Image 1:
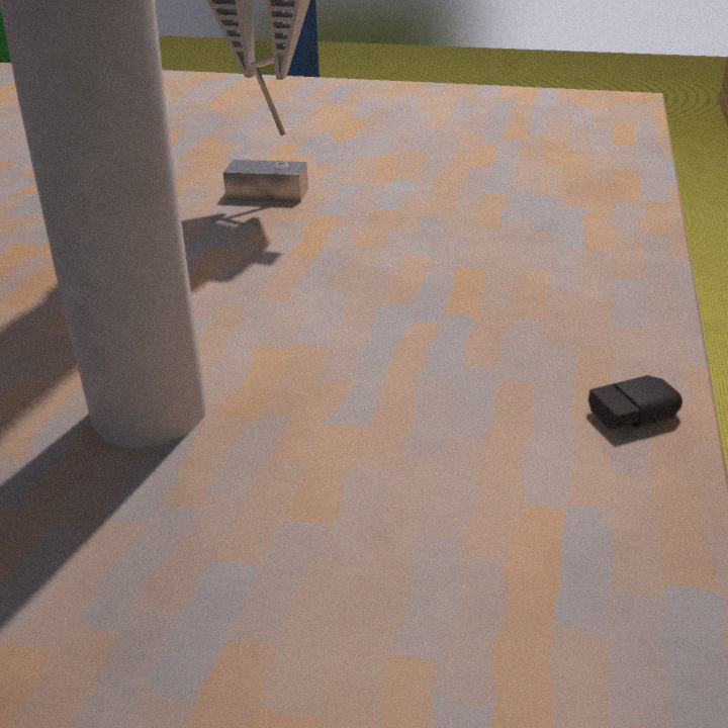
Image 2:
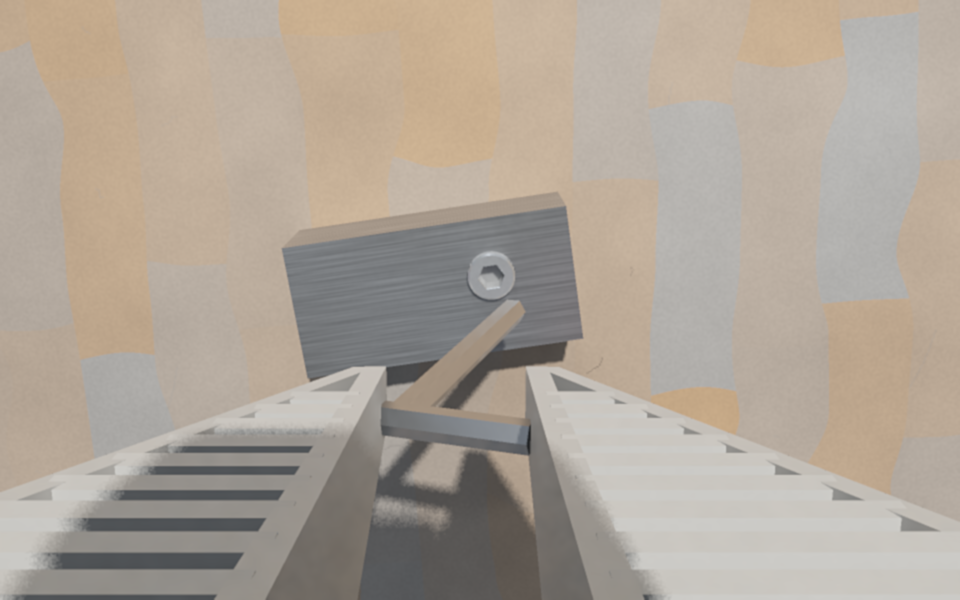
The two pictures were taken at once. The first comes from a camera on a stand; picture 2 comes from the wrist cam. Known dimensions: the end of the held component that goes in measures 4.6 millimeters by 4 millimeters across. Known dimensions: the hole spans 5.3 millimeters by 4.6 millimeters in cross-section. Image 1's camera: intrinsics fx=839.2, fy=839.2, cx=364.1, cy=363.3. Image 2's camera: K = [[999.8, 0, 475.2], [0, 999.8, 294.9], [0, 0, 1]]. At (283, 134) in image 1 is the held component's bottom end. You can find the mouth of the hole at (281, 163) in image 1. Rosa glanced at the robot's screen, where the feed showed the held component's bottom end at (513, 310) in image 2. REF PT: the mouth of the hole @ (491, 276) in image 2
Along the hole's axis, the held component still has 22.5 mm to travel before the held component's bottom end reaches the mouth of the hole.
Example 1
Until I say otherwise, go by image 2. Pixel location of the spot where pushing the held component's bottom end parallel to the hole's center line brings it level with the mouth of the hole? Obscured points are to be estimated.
(509, 282)
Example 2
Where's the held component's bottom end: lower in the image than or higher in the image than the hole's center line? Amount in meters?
lower, 0.0012 m
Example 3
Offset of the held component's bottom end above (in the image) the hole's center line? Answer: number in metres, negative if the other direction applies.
-0.0012
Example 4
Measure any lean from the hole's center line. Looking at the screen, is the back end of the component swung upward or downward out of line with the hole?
downward
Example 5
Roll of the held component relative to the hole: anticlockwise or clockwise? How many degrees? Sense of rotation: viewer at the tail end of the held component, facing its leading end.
clockwise, 9°
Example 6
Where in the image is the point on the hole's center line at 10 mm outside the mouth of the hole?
(492, 288)
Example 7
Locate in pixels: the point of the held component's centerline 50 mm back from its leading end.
(404, 413)
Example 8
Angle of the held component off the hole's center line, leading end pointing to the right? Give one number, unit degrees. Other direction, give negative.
19
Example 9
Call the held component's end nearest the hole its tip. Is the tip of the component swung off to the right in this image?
Yes.
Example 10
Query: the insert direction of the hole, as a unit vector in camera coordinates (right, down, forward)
[0.00, -0.23, 0.97]
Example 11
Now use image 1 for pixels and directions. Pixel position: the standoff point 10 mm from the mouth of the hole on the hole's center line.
(280, 150)
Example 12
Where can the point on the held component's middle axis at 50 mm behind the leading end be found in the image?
(255, 68)
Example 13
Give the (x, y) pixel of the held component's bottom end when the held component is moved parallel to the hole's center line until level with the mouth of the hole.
(285, 164)
